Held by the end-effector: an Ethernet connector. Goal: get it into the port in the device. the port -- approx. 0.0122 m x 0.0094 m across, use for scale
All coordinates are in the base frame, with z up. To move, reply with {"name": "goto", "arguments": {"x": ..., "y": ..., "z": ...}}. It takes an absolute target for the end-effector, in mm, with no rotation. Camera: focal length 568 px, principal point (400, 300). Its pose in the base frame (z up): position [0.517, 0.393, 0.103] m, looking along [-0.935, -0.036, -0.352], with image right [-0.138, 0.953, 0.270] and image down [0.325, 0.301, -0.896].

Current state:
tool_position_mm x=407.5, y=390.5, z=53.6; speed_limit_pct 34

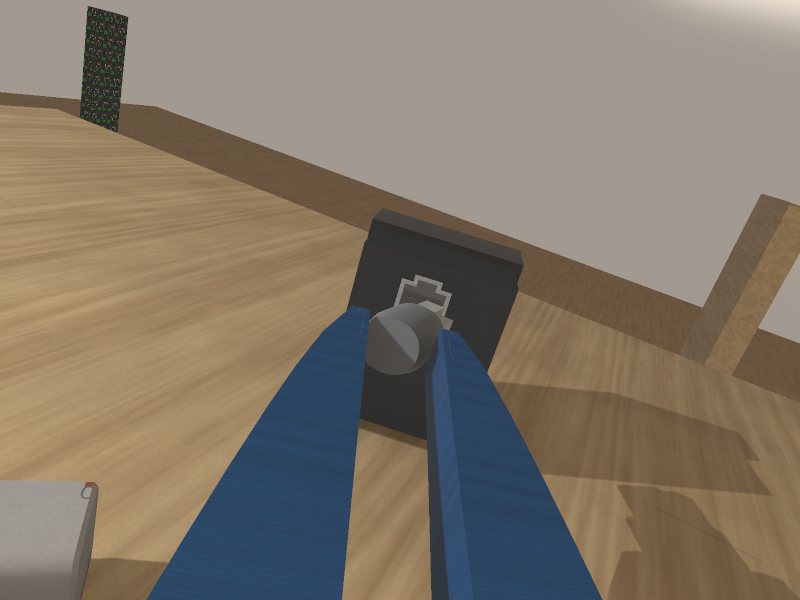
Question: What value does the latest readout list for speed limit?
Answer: 34%
